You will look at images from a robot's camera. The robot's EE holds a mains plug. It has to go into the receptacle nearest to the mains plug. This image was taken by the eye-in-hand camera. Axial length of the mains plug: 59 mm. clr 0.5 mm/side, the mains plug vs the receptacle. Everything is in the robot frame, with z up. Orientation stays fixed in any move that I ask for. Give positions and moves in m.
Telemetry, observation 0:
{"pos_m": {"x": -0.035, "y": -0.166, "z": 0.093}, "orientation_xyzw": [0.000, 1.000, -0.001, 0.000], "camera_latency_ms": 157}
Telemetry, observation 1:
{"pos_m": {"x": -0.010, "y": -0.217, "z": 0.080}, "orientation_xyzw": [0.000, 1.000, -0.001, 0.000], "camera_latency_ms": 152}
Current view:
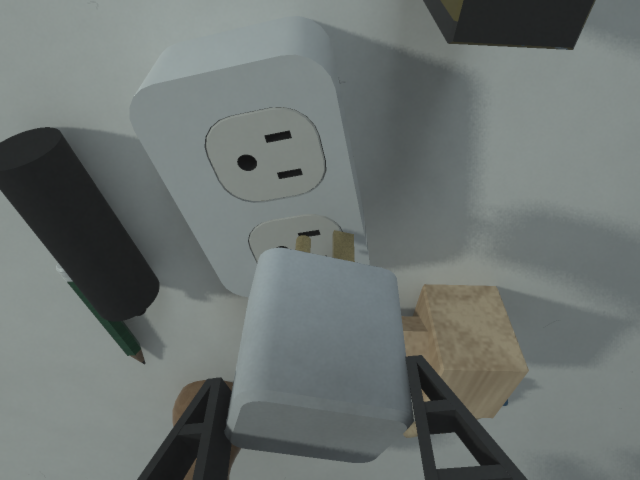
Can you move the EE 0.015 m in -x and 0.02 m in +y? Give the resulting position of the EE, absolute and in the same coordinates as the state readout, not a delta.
{"x": -0.025, "y": -0.197, "z": 0.080}

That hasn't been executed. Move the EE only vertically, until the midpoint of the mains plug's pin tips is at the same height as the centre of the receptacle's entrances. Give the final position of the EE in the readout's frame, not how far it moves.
{"x": -0.010, "y": -0.217, "z": 0.073}

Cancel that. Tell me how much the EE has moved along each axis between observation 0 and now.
{"x": 0.025, "y": -0.051, "z": -0.013}

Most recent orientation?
[0.000, 1.000, -0.001, 0.000]
